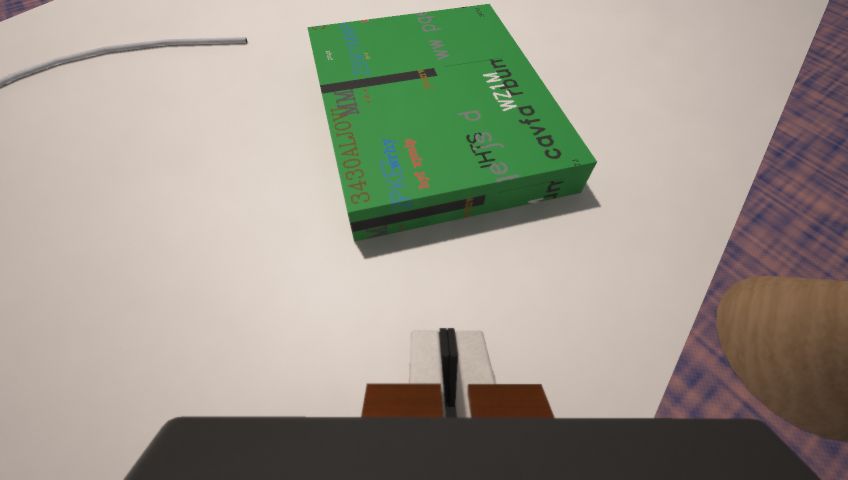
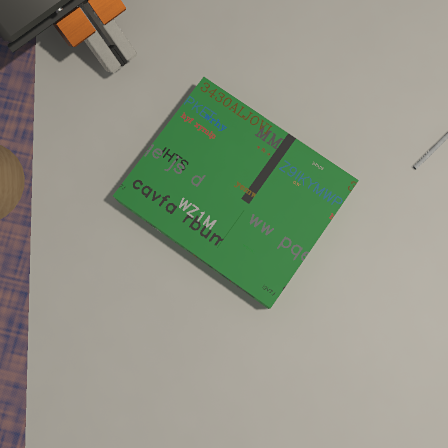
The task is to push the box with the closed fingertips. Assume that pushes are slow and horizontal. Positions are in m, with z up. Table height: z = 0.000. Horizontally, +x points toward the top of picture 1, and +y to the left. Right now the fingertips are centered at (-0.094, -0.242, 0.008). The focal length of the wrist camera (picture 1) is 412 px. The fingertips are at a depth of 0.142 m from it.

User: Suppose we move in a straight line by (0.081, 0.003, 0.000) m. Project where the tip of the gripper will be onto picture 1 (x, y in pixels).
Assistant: (435, 176)

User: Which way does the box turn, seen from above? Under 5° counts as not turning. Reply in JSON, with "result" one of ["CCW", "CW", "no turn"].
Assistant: {"result": "no turn"}

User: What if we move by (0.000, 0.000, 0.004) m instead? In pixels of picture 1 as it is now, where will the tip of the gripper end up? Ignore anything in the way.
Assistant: (446, 349)

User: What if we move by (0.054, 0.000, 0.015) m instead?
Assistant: (444, 202)
